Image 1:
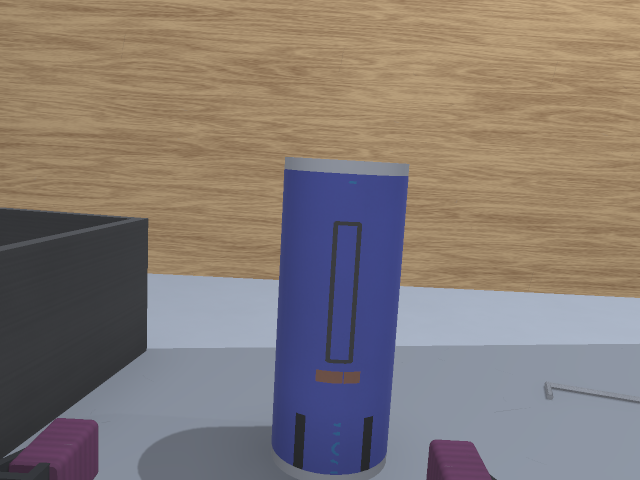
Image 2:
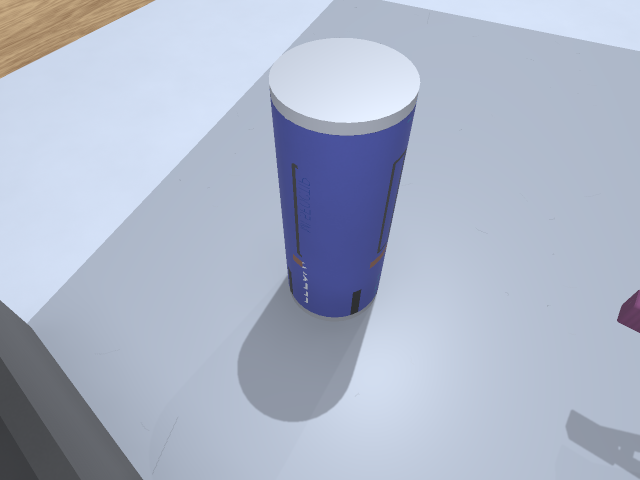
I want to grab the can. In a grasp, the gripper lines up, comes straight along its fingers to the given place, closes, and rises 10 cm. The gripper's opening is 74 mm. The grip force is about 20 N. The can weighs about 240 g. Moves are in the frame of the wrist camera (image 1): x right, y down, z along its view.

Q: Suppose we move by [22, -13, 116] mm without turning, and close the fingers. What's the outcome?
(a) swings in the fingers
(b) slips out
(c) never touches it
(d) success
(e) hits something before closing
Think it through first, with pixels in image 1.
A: Open fingertips: [256, 319] and [426, 329]
Their height above the table: 64 mm
Way in: clear.
The fingers overlap it by 19 mm from their tips.
Width at the pads: 49 mm
Once gripped, the pads press on it about 20° from head-on.
Weight: about 240 g
Center of mass: [337, 312]
The pads can hold that.
Answer: d

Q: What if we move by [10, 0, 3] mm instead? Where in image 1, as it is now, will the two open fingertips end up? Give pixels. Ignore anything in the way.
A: [147, 442] and [467, 461]

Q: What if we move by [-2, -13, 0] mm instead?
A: [88, 388] and [416, 407]

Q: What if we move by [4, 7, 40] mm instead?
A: [165, 419] and [413, 433]

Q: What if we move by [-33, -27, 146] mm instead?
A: [150, 280] and [302, 289]

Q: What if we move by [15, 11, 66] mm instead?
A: [219, 407] and [434, 419]

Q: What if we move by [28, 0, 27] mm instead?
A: [240, 411] and [510, 427]
